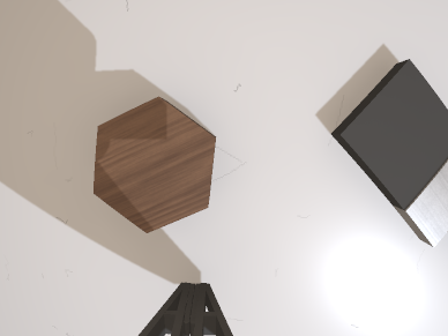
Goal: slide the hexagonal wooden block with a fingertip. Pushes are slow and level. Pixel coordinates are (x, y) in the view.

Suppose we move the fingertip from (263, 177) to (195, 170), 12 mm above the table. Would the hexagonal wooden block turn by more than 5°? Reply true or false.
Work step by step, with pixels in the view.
In the view, it goes mostly left.
The center of mass is at (155, 164).
The push's line passes through the center of mass.
Pushing left, through the center of mass, slides it with almost no turn.
Answer: false
